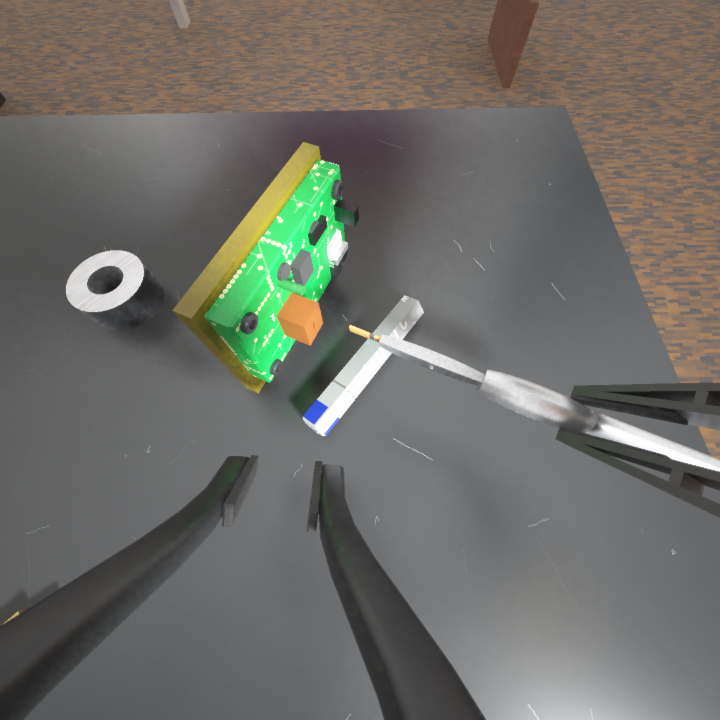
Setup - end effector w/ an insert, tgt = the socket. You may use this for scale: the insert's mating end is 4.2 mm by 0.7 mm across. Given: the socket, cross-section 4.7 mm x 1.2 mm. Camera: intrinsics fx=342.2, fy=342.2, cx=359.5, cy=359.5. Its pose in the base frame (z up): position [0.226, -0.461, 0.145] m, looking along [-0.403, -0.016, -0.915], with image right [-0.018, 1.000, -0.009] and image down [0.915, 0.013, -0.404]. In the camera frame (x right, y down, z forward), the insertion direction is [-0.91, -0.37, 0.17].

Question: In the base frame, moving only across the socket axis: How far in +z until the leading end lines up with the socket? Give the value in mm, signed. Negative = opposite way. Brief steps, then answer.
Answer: Move down in the image ≈ 3.3 mm, along [0.83, -0.35, -0.43]
Move away from the camera ≈ 19.5 mm, along [-0.39, 0.17, -0.90]
z: 3.3 × -0.43 + 19.5 × -0.9 = -19.0 mm
=> -19.0

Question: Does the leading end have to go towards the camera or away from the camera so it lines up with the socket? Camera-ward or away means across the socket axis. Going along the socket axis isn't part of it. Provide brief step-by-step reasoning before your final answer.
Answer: Leading end at (350, 328), socket at (314, 325)
Gap along the axis ≈ 17.6 mm
Pushed straight in, it lands at (298, 308)
Its miss has a component of 20.8 px towards the camera
Scale that way ≈ 1.06 px/mm
Offset = 20.8 / 1.06 = 19.6 mm
=> away

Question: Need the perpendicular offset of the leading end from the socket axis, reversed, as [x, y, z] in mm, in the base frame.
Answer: [-4.9, 2.1, -19.1]

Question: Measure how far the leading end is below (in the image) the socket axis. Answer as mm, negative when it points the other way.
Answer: -3.3

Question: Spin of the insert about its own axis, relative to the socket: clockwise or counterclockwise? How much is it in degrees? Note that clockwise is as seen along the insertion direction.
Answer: Hard to tell from this view: probably between 13 degrees clockwise and 21 degrees counterclockwise. A closer look or another angle would help.

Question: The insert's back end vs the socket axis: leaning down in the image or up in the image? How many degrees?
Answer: 0 degrees

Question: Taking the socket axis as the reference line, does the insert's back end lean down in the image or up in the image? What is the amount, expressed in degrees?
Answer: 0 degrees

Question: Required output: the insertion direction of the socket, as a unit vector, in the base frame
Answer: [-0.39, -0.92, 0.00]

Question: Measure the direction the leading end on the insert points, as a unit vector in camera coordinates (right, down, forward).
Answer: [-0.91, -0.37, 0.17]

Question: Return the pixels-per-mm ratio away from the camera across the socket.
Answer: 0.9

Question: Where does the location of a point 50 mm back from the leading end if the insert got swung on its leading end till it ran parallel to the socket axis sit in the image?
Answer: (514, 392)

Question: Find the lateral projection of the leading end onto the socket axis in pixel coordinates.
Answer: (358, 342)
